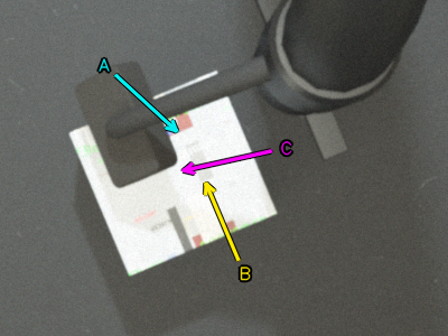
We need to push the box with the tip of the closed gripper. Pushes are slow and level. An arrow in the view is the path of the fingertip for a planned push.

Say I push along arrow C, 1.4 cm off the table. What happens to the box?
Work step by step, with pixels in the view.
The push goes from (270, 151) to (183, 170).
In the view, it goes mostly left.
The center of mass is at (173, 172).
The push's line passes through the center of mass.
Pushing left, through the center of mass, slides it with almost no turn.
Answer: It slides along with almost no turn.
